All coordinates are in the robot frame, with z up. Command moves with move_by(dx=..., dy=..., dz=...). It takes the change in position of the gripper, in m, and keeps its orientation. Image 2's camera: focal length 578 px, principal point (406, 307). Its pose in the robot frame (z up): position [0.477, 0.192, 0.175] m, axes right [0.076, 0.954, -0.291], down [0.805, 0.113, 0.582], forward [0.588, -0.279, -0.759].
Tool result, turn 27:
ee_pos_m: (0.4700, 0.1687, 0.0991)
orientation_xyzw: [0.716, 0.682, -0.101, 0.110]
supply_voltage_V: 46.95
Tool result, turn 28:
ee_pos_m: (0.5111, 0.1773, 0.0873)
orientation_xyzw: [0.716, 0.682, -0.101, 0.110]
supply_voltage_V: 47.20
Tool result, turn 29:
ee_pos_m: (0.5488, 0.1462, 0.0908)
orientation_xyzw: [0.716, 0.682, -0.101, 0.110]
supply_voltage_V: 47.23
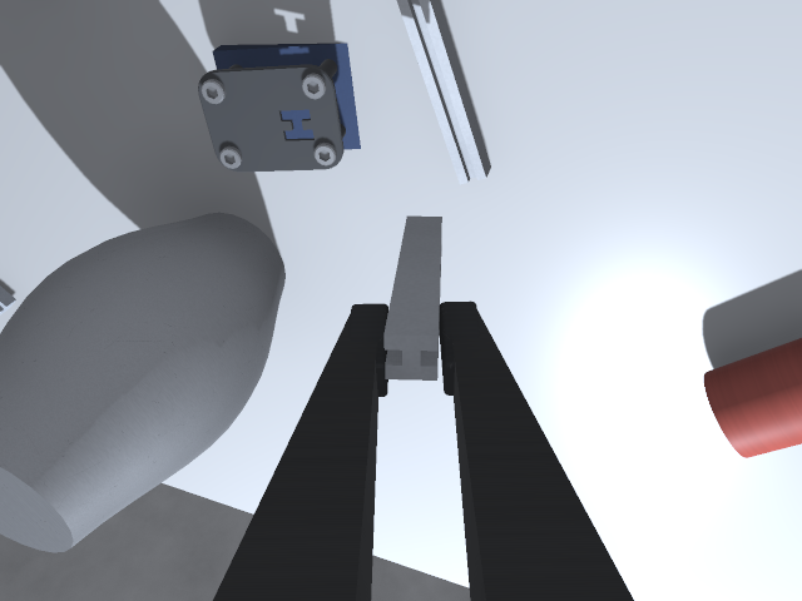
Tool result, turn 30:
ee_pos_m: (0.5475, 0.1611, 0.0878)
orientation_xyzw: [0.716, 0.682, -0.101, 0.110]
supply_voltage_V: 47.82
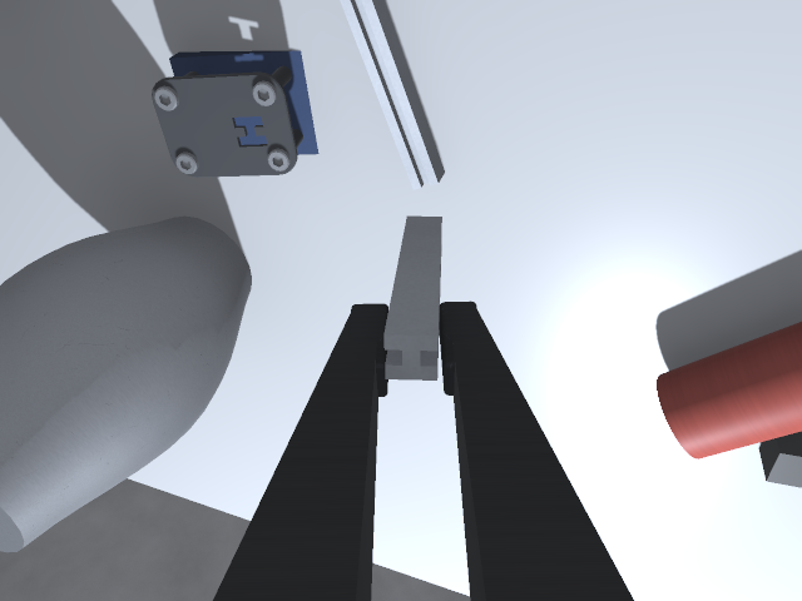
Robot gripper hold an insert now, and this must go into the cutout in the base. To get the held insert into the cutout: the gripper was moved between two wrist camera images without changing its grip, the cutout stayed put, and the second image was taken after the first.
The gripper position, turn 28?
(0.5111, 0.1773, 0.0873)

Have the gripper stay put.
move_by(dx=0.0000, dy=0.0000, dz=0.0000)
